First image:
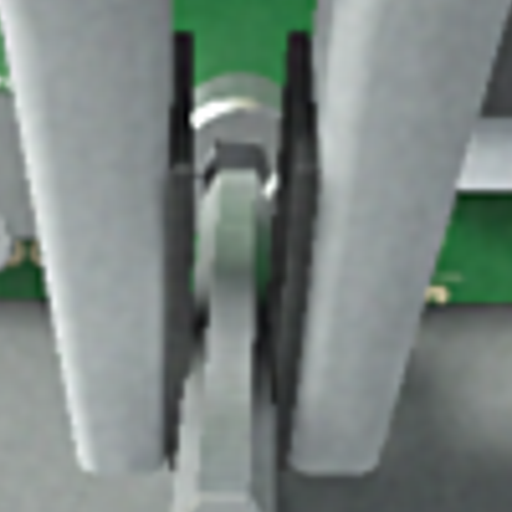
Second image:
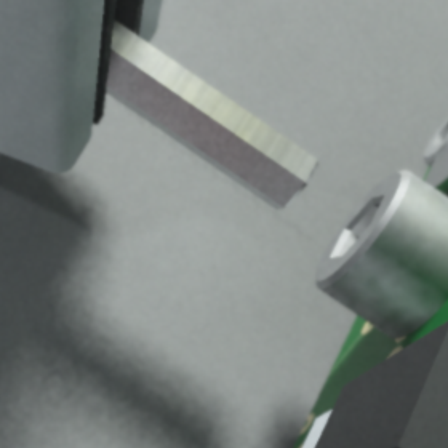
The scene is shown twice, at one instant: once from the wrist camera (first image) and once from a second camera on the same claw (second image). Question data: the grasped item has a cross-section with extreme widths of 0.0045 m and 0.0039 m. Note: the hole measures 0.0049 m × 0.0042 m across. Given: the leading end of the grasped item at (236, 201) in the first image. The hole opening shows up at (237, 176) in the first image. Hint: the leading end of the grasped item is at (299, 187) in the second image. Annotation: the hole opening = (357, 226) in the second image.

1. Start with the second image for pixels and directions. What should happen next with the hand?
It's lined up and straight, so slide it straight in.

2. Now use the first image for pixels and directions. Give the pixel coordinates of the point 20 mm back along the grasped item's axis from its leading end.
(230, 333)

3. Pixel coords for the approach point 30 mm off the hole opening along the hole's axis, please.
(230, 381)

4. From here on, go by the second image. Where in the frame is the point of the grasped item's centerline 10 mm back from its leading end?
(178, 103)

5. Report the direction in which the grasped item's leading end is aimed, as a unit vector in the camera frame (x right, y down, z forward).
[0.82, 0.57, -0.02]

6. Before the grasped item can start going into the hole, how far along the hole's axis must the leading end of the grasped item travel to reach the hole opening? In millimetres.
5 mm

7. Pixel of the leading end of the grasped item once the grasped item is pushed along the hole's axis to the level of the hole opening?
(357, 226)

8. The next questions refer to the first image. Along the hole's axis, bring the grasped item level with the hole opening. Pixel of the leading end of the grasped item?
(237, 175)
